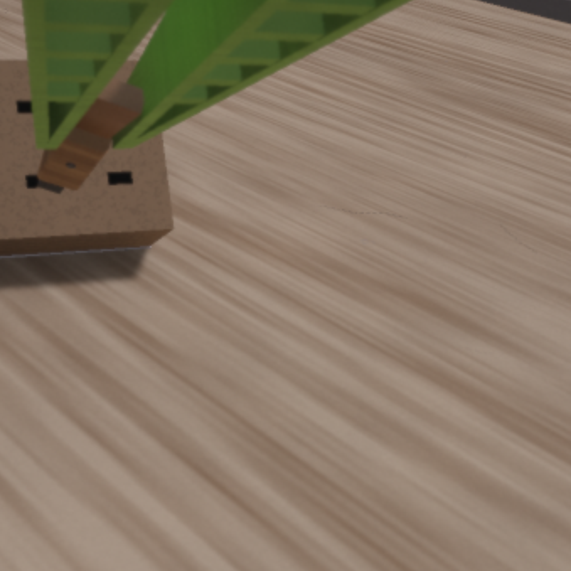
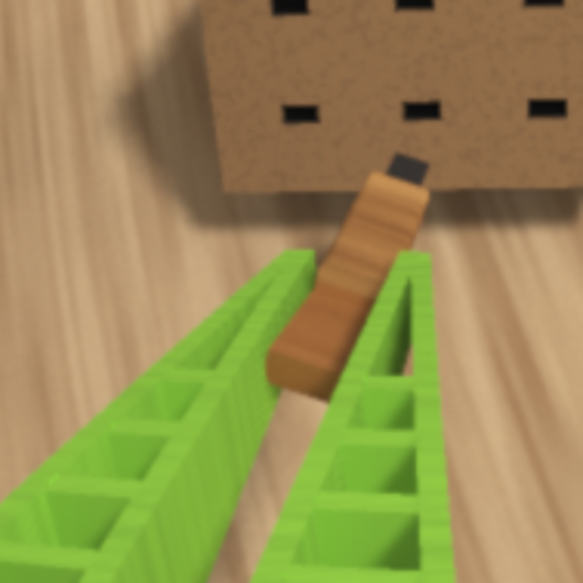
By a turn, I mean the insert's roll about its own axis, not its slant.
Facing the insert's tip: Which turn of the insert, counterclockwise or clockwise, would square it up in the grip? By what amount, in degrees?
Clockwise, 20°
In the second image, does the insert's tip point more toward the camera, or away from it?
Away
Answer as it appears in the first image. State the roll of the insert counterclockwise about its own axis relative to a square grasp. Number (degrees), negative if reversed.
-20
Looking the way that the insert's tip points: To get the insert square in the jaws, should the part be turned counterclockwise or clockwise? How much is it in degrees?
Counterclockwise, 20°
